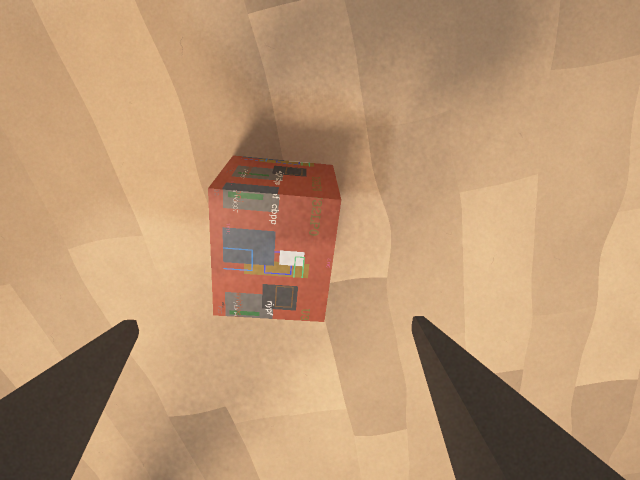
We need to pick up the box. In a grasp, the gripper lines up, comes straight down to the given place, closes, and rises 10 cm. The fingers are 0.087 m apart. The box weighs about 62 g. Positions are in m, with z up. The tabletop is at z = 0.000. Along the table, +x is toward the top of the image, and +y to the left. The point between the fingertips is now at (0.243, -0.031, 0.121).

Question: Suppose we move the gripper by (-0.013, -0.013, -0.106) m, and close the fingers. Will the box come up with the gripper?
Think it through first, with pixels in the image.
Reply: Open fingertips: (239, 222) and (383, 222)
Their height above the table: 0.015 m
Way in: a finger hits the box at (225, 263).
Answer: No.

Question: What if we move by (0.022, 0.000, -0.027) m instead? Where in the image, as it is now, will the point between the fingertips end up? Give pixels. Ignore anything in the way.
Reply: (279, 226)

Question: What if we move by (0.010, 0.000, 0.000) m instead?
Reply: (274, 297)

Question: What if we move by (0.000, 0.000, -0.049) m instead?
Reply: (285, 249)
